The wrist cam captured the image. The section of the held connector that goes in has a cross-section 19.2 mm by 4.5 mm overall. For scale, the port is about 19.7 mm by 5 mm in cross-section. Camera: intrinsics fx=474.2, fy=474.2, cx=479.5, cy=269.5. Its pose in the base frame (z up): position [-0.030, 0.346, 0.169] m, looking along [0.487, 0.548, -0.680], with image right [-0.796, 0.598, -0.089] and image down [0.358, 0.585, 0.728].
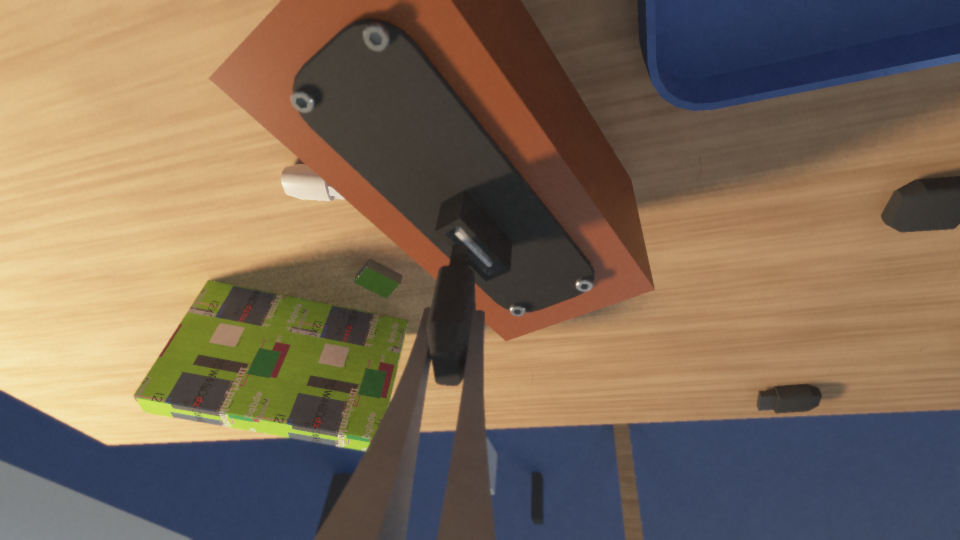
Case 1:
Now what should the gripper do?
Turn the held connector 36° counterclockwise, as seen from its rear end. Shift the held connector 3 mm right and 7 mm towards the camera. Then guide it straight in.
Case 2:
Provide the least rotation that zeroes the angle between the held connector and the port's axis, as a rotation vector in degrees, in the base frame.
[0, 0, 0]
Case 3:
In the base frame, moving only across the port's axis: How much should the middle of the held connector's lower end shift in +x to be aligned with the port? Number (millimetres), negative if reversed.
-7
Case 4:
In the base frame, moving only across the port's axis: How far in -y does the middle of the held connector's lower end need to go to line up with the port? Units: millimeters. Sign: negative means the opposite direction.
3
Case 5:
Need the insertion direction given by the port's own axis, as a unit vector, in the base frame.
[0.00, 0.00, -1.00]
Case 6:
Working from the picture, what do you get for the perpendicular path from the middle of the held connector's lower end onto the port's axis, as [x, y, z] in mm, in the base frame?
[-6.9, -3.3, 0.0]
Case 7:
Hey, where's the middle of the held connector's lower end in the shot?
(462, 268)
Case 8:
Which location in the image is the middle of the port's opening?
(473, 252)
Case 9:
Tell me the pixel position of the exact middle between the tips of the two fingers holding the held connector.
(455, 313)
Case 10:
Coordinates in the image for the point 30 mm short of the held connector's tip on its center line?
(448, 356)
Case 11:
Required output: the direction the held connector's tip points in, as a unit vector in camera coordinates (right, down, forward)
[0.09, -0.73, 0.68]
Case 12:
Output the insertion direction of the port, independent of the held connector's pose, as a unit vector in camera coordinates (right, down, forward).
[0.09, -0.73, 0.68]
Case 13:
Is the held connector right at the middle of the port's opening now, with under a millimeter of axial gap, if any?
Yes
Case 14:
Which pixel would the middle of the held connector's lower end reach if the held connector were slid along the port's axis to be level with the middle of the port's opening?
(462, 268)
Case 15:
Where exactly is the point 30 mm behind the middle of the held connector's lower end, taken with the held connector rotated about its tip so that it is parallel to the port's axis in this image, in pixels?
(448, 356)
